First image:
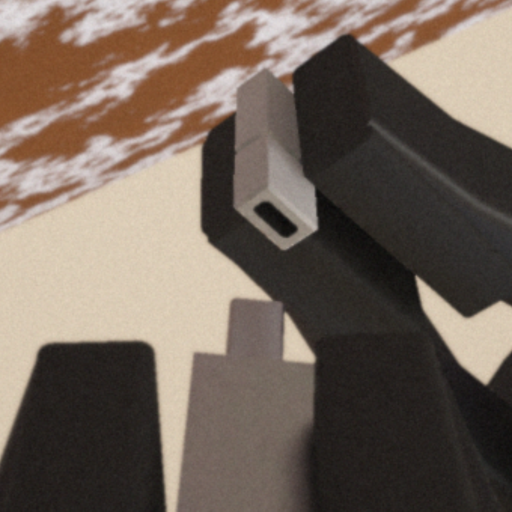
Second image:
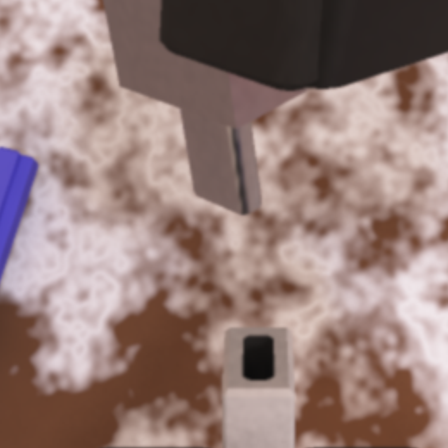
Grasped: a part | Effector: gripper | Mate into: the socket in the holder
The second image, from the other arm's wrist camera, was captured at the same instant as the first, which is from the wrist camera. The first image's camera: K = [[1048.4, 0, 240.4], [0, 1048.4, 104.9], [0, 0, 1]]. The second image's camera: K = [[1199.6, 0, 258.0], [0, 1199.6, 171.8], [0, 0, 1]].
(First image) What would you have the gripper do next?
Swing the part's back end 2.9° right and 7.2° closer to the camera, pivoting on its tip. Twist it 43.9° clockwise, as seen from its back end. Shift the part 2.0 mm right and 0.7 mm closer to the camera. Then push it straight in.
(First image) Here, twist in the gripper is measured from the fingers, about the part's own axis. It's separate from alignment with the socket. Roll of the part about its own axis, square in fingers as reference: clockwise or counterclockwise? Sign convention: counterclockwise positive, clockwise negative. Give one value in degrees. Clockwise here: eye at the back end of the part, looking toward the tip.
-5.1
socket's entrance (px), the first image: (275, 219)
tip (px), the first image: (257, 305)
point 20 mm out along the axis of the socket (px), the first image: (279, 365)
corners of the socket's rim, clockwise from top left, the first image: (250, 209), (266, 198), (301, 229), (285, 240)
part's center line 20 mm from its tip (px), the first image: (245, 501)
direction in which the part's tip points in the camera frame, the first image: [0.06, -0.66, 0.75]
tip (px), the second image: (227, 199)
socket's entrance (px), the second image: (258, 356)
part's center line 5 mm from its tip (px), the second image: (217, 131)
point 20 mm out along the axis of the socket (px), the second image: (258, 86)
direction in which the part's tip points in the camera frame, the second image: [0.12, 0.87, 0.48]
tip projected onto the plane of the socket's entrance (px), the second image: (229, 350)
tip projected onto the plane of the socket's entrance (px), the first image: (256, 225)
